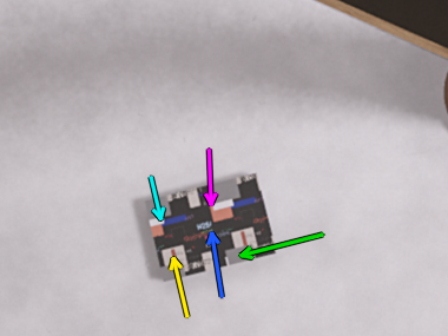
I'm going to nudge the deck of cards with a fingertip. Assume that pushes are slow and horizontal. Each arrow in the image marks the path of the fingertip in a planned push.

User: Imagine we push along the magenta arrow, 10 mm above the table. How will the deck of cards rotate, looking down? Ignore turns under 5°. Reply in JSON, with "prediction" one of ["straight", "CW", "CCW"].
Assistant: {"prediction": "straight"}

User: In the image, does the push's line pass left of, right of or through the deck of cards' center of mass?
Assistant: Through it

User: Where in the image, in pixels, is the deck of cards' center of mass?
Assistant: [211, 227]

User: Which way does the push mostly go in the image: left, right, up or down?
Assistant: down

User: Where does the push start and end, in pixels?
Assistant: From [209, 150] to [211, 203]
